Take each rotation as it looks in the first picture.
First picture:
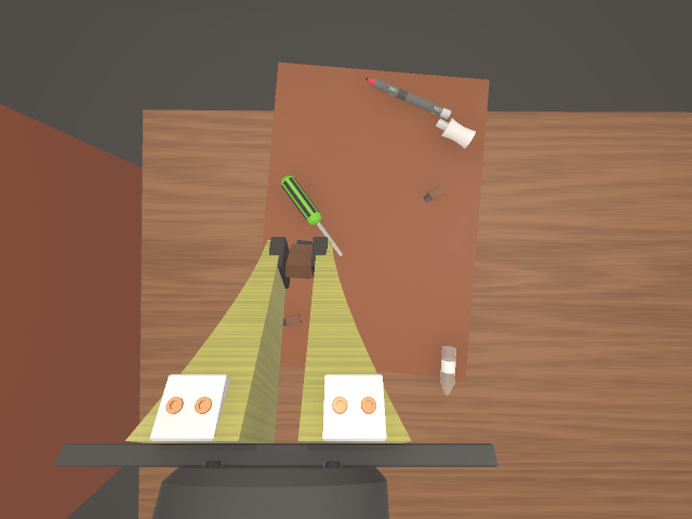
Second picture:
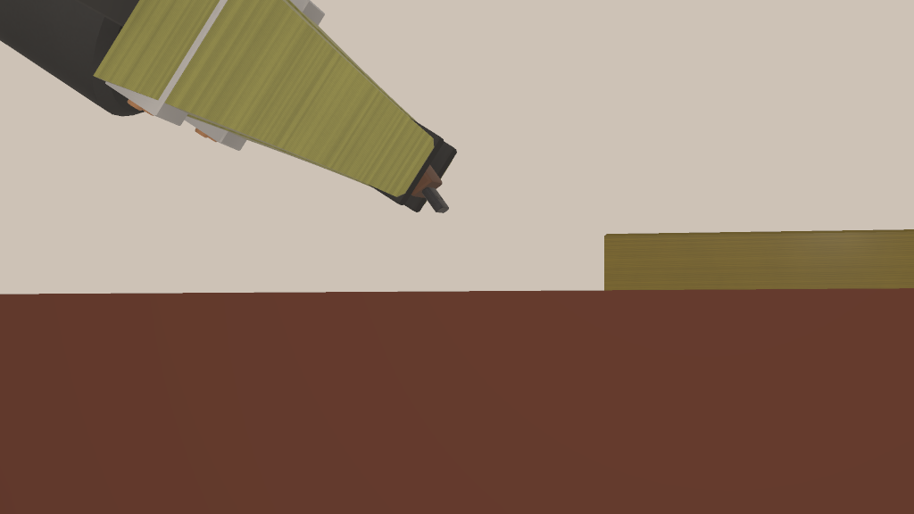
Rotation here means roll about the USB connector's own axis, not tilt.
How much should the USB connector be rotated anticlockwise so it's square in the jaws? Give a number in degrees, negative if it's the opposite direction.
+6
